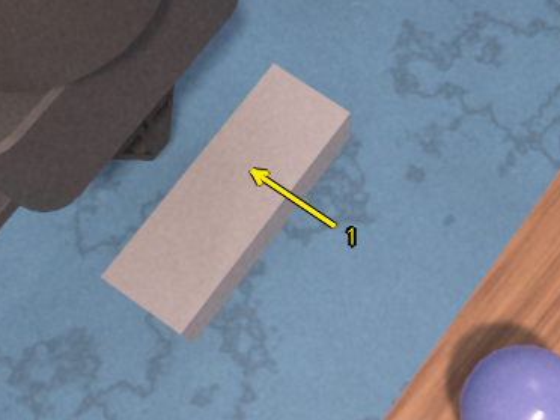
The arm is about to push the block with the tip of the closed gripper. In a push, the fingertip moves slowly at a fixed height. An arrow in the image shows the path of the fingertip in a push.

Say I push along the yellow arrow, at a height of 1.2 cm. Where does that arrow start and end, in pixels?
From (333, 225) to (253, 171)

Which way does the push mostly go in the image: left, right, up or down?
left

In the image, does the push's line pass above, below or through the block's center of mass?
Above it

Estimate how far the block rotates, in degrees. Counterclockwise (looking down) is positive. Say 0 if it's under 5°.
21
